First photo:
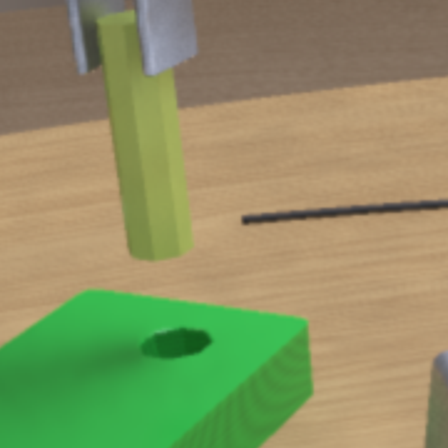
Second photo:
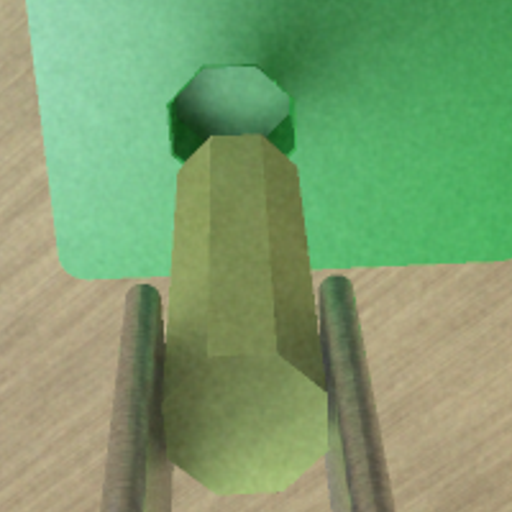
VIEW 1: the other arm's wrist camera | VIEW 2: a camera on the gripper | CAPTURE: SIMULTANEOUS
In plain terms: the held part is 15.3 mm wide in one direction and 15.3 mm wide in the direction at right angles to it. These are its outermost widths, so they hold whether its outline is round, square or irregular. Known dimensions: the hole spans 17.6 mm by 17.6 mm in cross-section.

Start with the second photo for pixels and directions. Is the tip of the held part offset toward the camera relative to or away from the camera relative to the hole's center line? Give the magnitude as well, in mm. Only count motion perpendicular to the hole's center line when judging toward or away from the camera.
toward, 1 mm
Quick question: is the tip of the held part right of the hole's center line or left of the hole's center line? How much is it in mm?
right, 1 mm
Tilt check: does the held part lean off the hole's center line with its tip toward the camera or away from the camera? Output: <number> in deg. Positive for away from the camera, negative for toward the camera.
0.2
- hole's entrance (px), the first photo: (176, 342)
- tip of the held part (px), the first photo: (160, 248)
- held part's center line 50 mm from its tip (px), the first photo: (134, 50)
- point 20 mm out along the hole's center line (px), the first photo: (166, 268)
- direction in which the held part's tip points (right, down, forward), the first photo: [0.12, 0.86, 0.50]
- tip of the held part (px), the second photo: (238, 191)
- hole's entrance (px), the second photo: (232, 127)
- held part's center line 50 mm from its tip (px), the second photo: (245, 384)
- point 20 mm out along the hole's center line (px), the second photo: (234, 179)
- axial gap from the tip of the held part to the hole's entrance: 26 mm
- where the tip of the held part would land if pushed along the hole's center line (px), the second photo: (236, 124)
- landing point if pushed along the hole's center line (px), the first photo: (173, 342)
